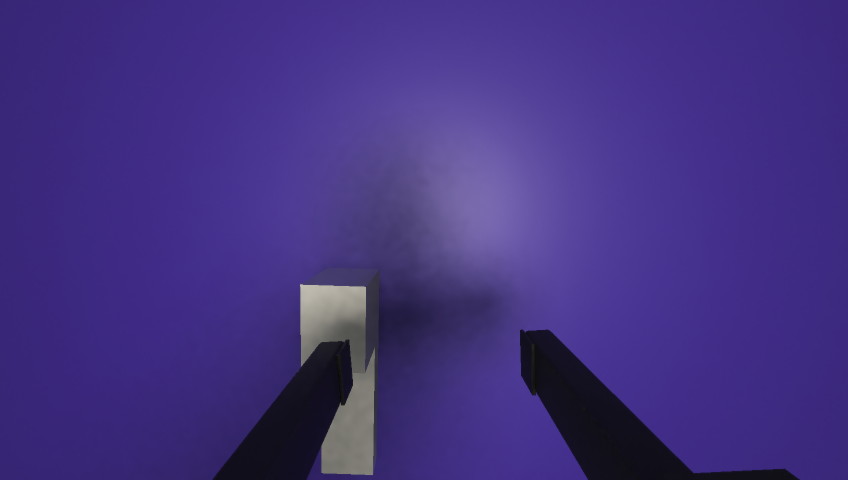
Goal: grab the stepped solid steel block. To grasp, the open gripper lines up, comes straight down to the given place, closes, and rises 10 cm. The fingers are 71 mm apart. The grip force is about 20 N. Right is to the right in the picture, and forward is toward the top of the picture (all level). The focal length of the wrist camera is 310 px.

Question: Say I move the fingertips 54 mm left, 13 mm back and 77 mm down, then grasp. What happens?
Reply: It's held firmly, and lifts cleanly.

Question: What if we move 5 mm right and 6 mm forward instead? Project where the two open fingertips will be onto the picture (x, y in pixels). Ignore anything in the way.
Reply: (361, 349) and (531, 339)

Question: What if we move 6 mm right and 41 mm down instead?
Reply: (379, 325) and (508, 318)

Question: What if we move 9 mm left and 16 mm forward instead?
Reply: (327, 325) and (498, 315)

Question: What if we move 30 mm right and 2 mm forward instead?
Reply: (421, 357) and (591, 348)
